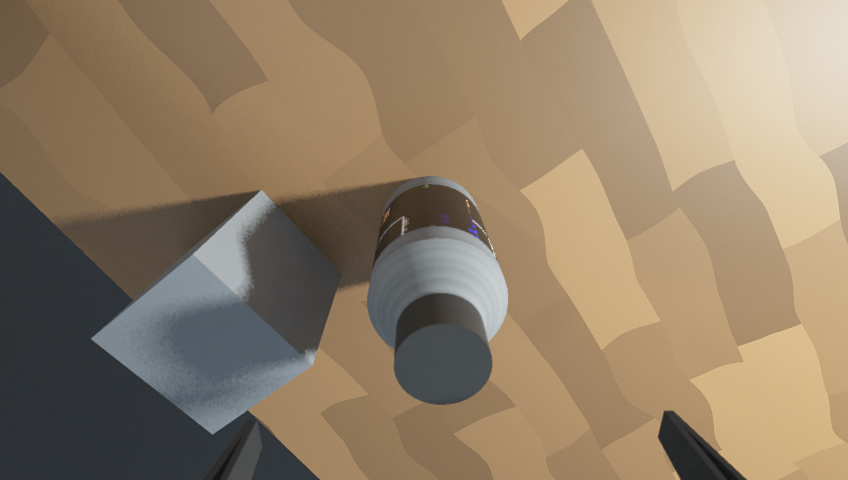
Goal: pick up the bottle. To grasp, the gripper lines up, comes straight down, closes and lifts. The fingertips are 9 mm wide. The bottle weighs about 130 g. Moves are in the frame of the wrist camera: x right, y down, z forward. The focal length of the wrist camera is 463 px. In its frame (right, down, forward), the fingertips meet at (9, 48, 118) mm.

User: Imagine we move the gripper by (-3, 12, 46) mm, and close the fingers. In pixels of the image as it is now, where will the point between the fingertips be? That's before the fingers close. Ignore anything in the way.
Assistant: (441, 409)

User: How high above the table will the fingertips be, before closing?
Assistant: 93 mm

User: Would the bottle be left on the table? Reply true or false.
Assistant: true

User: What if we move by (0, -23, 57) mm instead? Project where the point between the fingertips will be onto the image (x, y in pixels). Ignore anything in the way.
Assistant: (449, 306)

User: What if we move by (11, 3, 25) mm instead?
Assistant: (489, 405)

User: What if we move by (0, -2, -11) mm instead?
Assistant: (465, 440)
